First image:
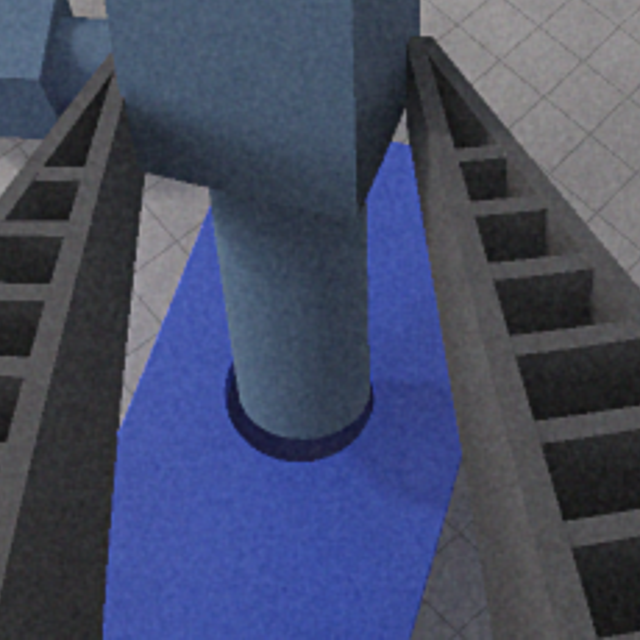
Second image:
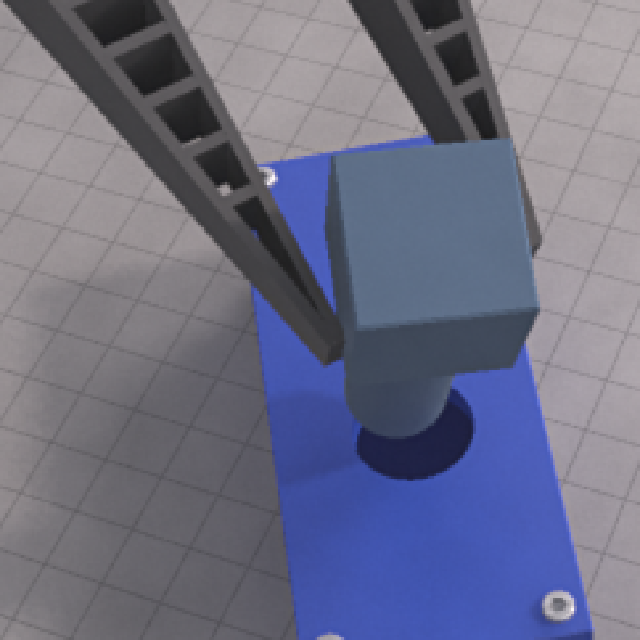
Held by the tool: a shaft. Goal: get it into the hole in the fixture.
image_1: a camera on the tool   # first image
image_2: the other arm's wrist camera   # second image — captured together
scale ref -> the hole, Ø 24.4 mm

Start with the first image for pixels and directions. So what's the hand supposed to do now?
Swing the shaft's upper end 21° toward the bottom of the picture, pivoting on its bottom. Shift the shaft 3.0 mm toward the top of the picture. Then push it straight in.
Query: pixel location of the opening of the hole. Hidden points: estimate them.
(299, 392)
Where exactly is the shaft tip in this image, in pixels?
(304, 393)
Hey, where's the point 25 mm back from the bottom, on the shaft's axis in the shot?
(295, 288)
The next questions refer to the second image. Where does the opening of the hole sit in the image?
(413, 428)
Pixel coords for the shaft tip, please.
(394, 390)
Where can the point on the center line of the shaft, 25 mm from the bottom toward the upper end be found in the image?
(404, 352)
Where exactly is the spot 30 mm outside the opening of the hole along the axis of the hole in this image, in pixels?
(396, 337)
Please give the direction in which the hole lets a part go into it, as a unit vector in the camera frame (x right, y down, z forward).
[0.06, 0.53, 0.85]
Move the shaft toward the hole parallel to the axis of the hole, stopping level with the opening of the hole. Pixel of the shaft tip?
(400, 419)
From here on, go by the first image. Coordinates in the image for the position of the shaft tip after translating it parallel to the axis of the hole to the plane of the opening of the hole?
(307, 409)
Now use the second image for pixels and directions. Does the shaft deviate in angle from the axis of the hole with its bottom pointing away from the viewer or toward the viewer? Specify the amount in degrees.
20° away
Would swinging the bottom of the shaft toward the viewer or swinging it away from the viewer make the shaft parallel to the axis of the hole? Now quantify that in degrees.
20° toward
